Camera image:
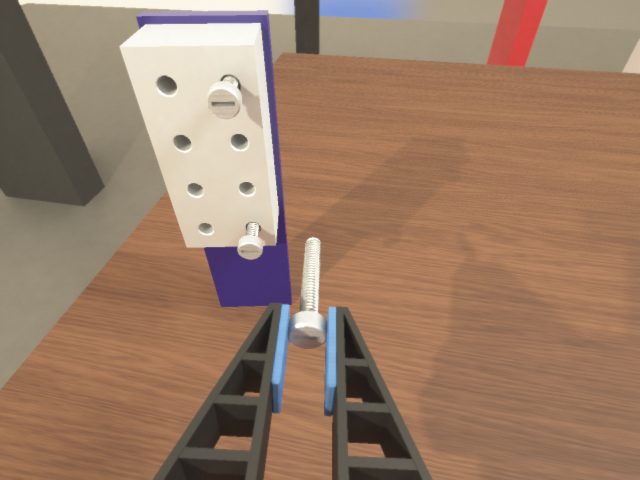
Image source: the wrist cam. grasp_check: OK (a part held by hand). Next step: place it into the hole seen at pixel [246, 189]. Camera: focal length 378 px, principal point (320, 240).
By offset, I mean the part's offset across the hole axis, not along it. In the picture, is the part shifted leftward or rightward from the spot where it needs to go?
It's shifted rightward.

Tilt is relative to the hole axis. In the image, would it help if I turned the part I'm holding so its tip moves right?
No

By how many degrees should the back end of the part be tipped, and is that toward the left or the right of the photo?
4°, toward the right.

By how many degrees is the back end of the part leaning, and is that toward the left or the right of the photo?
4°, toward the left.

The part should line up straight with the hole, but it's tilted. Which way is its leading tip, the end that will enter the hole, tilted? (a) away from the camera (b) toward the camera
a

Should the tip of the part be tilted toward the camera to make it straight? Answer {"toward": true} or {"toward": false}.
{"toward": true}

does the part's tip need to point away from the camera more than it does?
no

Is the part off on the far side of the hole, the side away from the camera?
No

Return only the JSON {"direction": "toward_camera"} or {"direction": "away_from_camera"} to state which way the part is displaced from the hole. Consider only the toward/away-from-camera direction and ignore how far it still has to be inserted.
{"direction": "toward_camera"}
